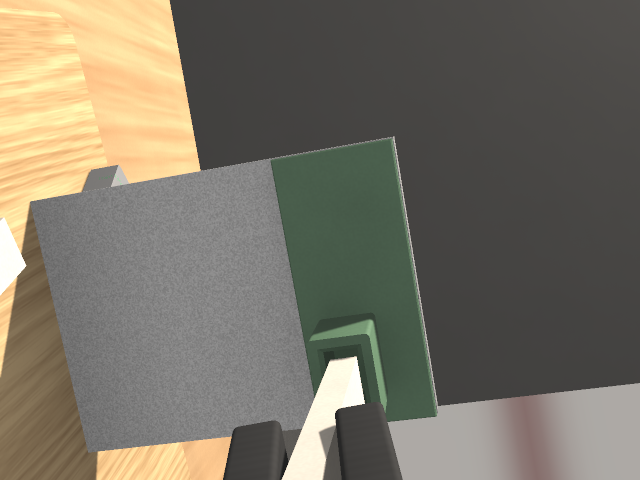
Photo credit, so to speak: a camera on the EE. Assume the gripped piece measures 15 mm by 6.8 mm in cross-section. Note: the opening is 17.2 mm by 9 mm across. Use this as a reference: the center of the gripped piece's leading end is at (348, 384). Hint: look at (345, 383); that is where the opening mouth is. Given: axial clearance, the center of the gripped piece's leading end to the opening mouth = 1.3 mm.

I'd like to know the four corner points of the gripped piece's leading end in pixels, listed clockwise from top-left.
(335, 361), (353, 359), (362, 408), (343, 410)

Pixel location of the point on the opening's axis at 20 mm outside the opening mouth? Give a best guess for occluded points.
(336, 414)

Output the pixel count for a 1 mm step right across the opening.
3.9

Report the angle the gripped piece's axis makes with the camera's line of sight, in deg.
21°

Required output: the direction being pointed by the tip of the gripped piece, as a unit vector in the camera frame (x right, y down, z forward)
[0.14, -0.16, 0.98]

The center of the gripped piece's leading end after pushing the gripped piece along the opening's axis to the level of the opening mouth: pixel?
(349, 383)

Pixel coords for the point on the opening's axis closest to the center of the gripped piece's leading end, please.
(344, 385)

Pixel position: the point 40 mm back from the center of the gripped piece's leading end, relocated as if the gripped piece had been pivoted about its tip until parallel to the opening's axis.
(328, 455)
